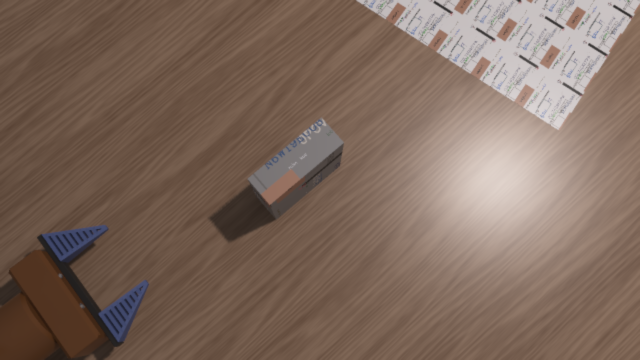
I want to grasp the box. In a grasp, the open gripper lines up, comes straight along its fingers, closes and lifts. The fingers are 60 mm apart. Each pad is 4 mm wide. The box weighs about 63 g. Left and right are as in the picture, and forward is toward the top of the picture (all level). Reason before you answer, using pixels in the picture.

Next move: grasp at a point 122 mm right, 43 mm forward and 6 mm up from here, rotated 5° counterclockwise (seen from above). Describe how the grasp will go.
Open fingertips: (236, 185) and (280, 231)
Their height above the table: 52 mm
Way in: clear.
Between the pads: nothing. They close 7 mm short of it.
Answer: The fingers miss it, and close on air.
